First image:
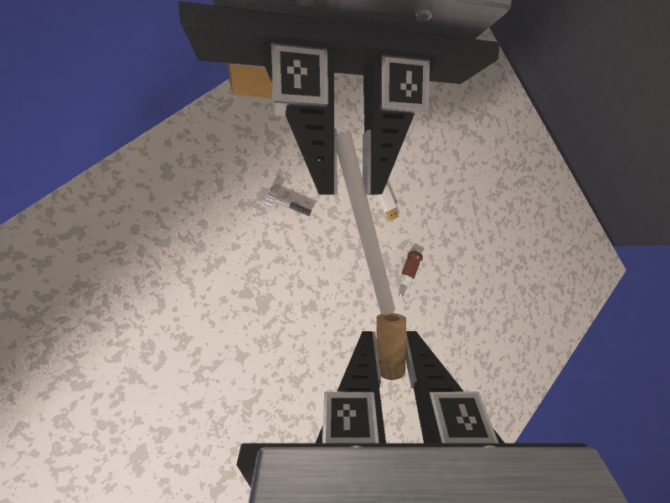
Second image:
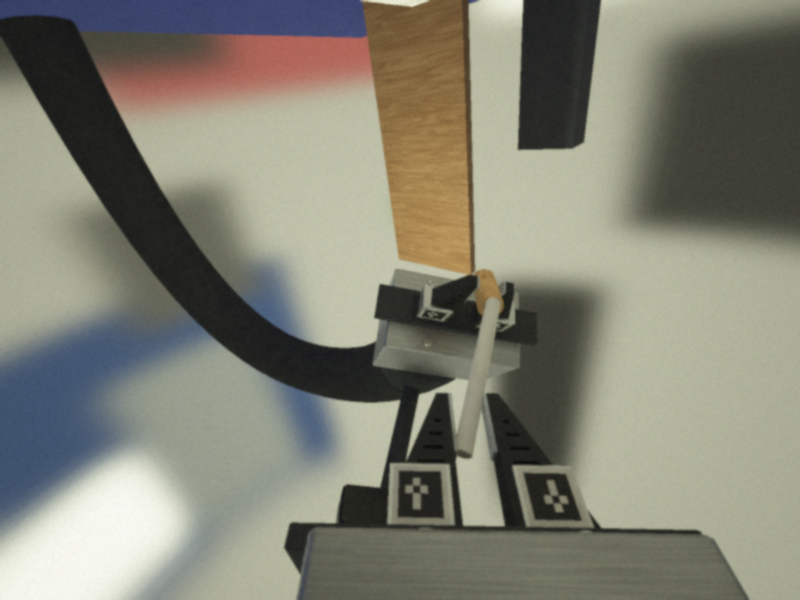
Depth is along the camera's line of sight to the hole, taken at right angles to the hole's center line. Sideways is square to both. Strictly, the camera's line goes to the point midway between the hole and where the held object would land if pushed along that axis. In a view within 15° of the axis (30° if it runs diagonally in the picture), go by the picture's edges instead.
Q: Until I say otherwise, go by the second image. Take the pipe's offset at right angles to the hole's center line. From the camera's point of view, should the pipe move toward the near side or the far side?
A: Toward the far side.
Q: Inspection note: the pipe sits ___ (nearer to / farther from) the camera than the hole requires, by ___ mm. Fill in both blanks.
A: Nearer to, 3.9 mm
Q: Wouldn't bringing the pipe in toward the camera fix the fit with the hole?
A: No
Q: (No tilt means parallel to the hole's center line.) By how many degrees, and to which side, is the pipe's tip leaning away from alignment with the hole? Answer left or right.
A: 18.0 degrees, right
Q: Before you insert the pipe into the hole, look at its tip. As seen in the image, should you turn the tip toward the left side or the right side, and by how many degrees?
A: The left side, 18.0 degrees
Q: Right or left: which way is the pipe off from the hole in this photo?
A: It's off to the right.
